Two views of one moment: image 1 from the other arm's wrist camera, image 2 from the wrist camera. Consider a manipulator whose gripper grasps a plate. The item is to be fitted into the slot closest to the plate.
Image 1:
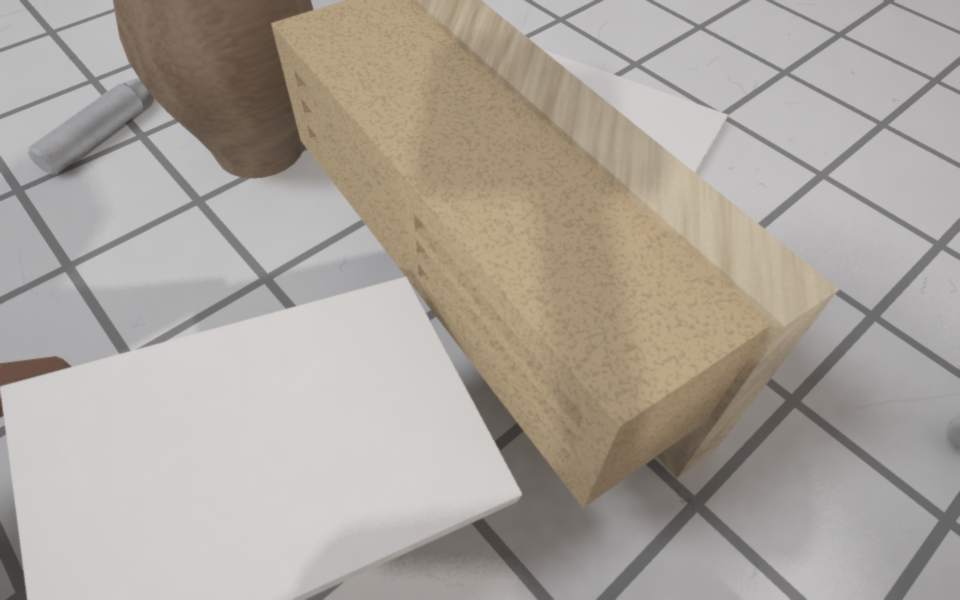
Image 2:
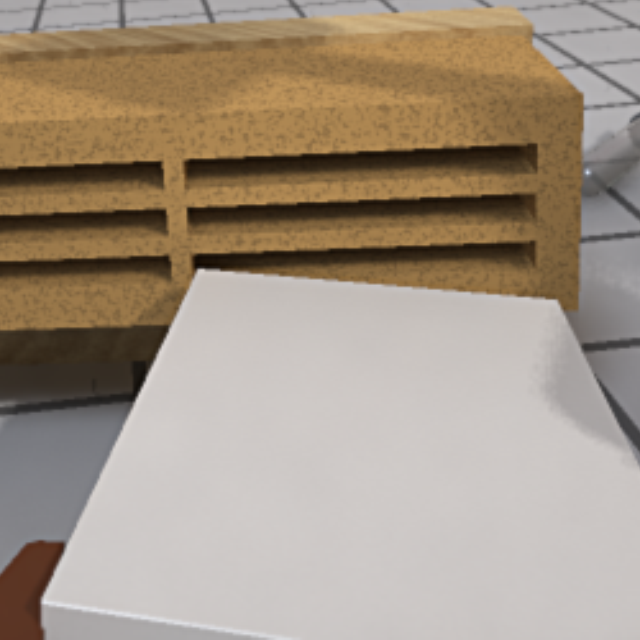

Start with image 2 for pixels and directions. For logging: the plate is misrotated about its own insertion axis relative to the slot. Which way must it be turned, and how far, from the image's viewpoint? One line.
counterclockwise 4 degrees
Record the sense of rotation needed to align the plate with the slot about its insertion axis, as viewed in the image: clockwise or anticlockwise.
anticlockwise
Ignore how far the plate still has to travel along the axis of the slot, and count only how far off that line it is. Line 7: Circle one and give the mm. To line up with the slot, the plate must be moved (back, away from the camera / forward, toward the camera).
Forward, toward the camera, 2.2 mm
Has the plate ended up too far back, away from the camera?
Yes
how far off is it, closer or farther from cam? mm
farther, 2.2 mm
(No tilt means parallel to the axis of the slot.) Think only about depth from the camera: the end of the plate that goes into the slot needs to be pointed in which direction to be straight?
Toward the camera
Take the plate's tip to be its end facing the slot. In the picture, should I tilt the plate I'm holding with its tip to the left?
Yes
